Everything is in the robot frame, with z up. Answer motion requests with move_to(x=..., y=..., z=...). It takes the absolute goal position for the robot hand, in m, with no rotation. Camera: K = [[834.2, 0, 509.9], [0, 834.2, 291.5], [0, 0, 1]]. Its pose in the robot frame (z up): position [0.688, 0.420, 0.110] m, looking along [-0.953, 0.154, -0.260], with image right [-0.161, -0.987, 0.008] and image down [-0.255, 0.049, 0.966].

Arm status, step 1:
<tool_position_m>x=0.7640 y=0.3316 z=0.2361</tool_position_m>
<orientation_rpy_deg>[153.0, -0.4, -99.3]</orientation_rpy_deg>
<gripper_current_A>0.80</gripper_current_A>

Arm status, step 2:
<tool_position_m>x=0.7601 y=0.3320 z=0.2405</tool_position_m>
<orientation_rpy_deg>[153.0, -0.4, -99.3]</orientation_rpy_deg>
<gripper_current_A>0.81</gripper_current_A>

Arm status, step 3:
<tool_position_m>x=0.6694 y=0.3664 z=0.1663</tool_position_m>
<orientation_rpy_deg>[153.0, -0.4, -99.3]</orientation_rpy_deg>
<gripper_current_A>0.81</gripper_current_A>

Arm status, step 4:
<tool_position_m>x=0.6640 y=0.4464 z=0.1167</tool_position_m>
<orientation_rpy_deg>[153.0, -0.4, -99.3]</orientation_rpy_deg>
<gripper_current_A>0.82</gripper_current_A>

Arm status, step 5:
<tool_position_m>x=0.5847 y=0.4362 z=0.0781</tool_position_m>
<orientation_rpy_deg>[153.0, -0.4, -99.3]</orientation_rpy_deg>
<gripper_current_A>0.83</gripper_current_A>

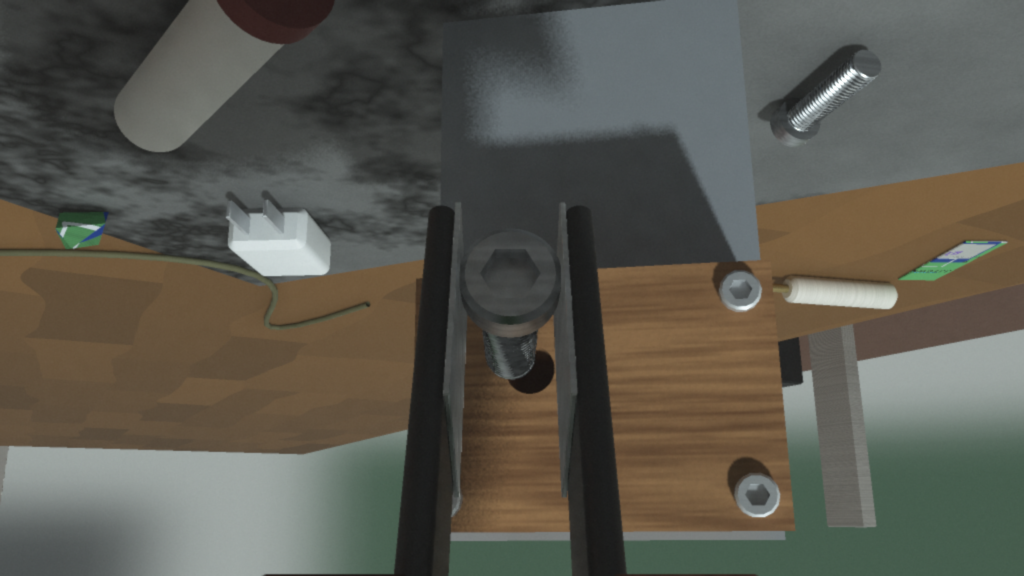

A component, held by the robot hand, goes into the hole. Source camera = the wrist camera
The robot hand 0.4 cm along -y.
move_to(x=0.5847, y=0.4322, z=0.0781)
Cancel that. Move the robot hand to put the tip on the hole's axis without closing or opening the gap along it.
move_to(x=0.5847, y=0.4348, z=0.0781)
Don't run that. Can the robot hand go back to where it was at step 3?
move_to(x=0.6694, y=0.3664, z=0.1663)
